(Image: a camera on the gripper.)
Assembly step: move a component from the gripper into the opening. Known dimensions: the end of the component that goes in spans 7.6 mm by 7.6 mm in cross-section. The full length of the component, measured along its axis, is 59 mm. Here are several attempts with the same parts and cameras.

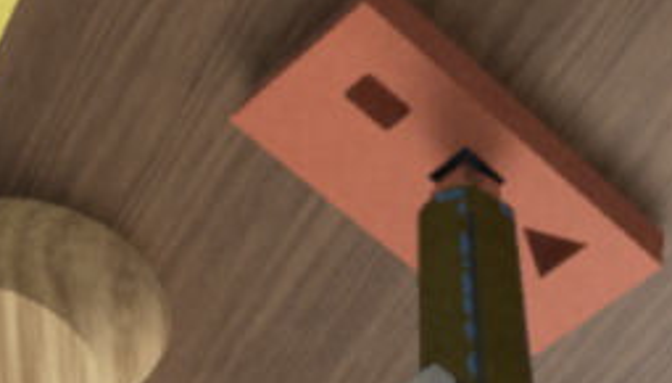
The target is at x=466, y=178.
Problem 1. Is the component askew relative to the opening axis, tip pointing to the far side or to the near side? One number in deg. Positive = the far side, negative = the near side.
-5
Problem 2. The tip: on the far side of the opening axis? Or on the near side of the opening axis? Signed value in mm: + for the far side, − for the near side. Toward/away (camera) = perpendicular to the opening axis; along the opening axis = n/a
-1.3
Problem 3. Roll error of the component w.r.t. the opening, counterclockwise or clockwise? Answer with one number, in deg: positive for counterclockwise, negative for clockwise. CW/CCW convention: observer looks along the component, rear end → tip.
0
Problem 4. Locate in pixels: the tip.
x=464, y=182

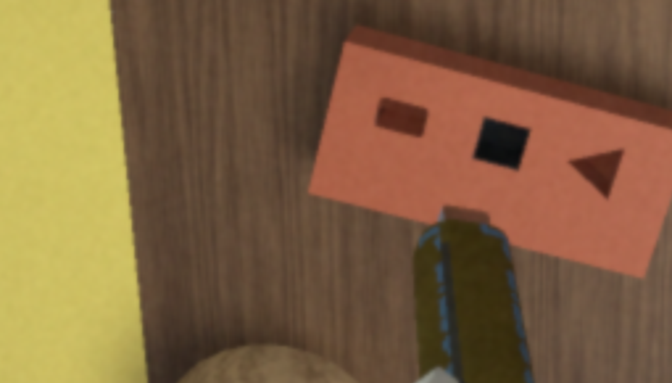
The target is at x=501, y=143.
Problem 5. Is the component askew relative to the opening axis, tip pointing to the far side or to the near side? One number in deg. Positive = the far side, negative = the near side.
-3
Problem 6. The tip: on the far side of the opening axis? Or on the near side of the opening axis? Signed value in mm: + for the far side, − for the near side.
-0.4
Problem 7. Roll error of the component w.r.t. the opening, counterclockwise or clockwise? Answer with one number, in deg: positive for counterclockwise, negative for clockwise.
-4
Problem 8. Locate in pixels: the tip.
x=457, y=223

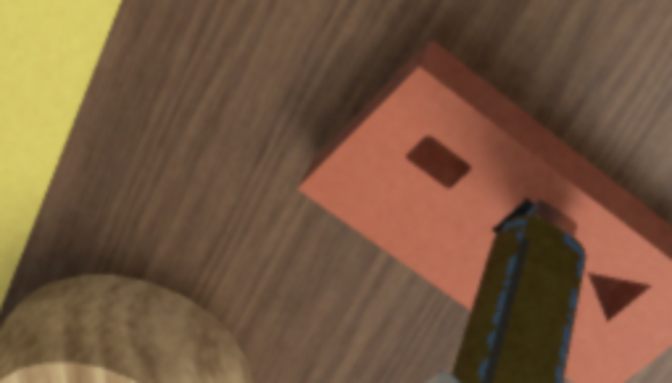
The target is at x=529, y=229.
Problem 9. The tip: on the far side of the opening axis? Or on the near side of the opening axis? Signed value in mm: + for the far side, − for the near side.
-3.2
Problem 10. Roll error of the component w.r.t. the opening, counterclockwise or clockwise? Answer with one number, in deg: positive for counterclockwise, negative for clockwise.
+8
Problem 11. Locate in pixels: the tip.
x=546, y=221

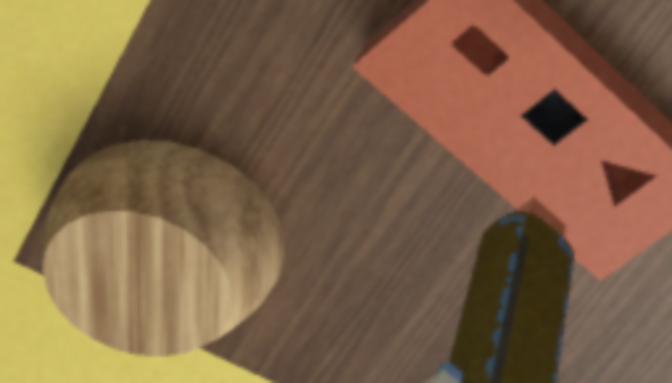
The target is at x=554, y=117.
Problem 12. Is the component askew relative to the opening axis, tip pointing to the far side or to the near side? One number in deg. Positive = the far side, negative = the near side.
0
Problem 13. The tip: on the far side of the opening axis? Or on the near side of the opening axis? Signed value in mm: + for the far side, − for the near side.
0.0
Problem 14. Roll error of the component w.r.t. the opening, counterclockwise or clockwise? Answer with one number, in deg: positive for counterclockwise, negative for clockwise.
0
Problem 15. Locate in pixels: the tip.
x=533, y=218

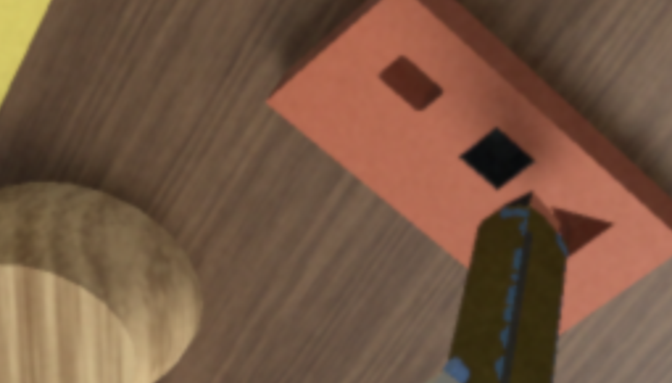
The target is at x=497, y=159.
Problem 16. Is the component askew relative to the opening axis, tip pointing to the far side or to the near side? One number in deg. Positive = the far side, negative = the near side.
-2
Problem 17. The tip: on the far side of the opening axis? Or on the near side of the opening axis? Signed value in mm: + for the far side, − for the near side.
+4.3
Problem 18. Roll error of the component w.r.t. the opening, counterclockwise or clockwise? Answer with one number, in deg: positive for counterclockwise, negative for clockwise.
-10
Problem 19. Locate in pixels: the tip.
x=527, y=210

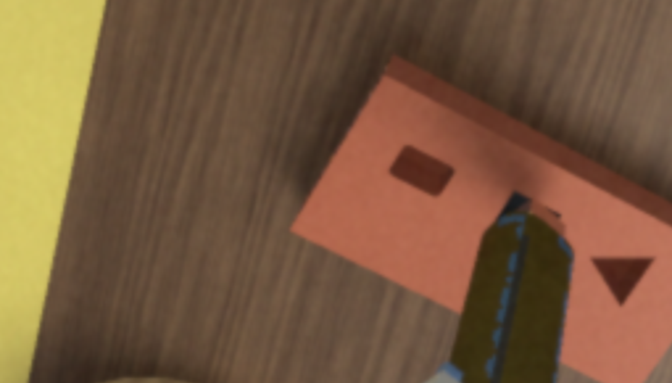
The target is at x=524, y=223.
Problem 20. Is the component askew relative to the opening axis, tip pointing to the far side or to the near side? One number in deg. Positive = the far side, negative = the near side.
-9
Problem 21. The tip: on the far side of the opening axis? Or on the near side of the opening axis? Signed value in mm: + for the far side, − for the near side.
-3.4
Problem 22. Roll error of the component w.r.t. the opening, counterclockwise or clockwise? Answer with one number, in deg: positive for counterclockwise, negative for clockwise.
-15
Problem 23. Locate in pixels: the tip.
x=533, y=218
